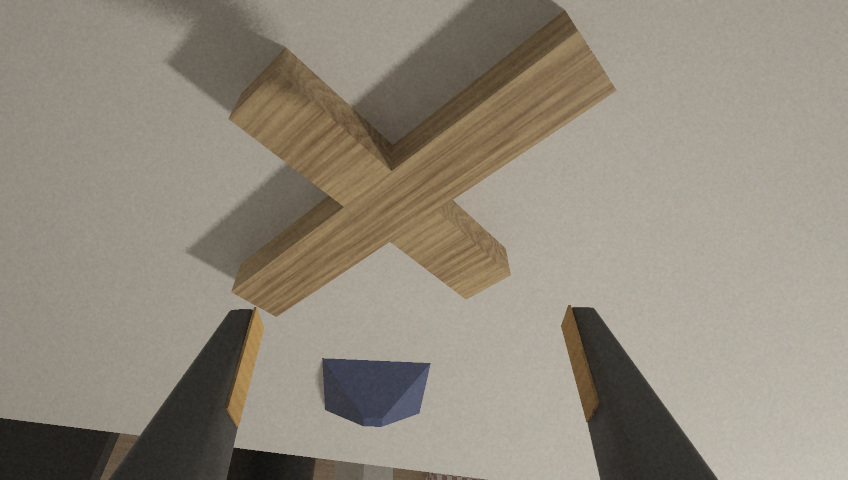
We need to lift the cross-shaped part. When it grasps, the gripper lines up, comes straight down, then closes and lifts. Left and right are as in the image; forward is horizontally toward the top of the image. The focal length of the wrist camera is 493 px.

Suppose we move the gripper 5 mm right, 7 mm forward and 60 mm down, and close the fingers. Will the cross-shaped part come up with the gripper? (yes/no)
no

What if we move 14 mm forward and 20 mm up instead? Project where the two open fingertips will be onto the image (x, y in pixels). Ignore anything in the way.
(223, 355) and (598, 351)

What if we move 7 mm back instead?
(266, 333) and (559, 330)

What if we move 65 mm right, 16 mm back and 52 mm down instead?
(485, 224) and (703, 224)

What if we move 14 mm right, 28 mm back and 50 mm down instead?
(344, 252) and (556, 251)

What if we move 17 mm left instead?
(195, 318) and (500, 316)

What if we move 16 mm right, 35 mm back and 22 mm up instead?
(329, 458) and (614, 454)

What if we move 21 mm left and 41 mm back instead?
(223, 396) and (472, 394)

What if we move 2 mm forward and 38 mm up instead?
(215, 466) and (608, 460)
